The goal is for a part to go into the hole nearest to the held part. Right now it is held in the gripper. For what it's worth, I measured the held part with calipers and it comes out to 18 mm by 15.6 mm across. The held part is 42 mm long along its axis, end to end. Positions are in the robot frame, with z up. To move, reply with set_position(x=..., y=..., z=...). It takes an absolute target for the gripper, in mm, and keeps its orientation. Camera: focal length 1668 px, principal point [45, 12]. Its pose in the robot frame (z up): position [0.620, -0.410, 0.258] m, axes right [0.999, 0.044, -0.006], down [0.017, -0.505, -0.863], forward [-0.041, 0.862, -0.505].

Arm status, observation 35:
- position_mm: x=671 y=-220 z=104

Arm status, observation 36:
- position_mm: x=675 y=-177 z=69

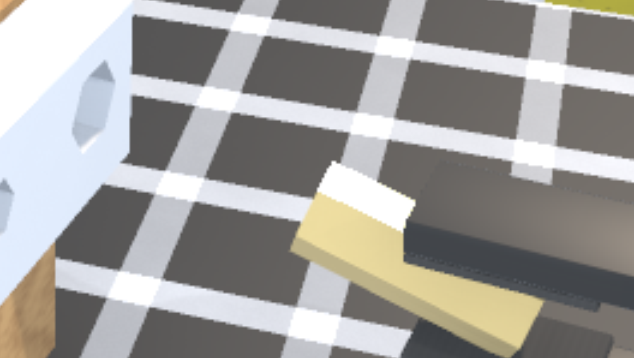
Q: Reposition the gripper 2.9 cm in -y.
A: set_position(x=675, y=-206, z=69)
